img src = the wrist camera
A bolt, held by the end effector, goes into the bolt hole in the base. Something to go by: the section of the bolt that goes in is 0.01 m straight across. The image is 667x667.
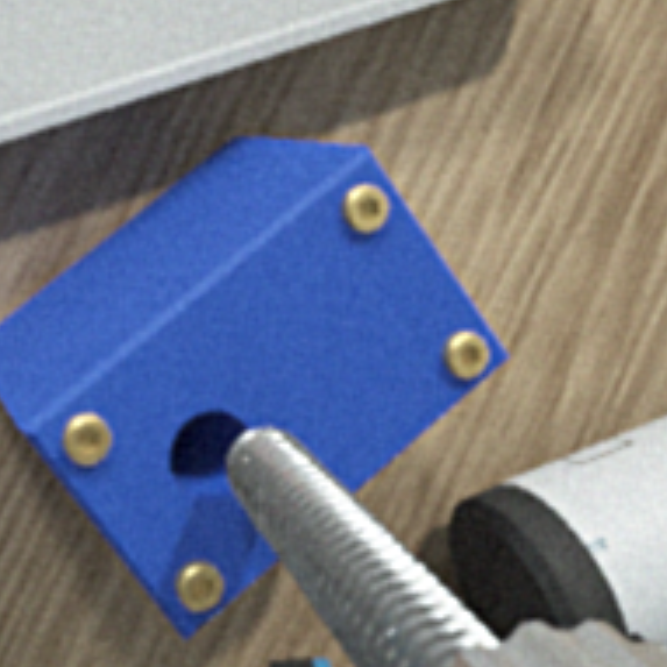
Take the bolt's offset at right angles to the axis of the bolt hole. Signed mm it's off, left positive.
-4 mm

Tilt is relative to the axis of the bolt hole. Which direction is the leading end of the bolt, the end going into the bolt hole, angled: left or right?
right

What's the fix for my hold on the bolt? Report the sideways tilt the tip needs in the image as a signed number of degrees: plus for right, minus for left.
-8°
